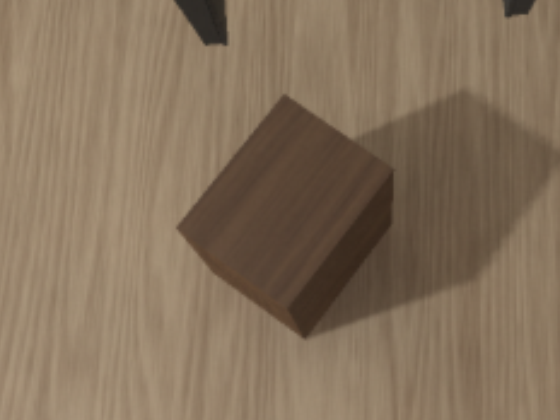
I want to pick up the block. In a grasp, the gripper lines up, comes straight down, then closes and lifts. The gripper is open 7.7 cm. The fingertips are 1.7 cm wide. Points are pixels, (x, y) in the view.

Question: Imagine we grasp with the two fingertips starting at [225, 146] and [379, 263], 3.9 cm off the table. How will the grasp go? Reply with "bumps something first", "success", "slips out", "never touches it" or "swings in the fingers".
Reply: success
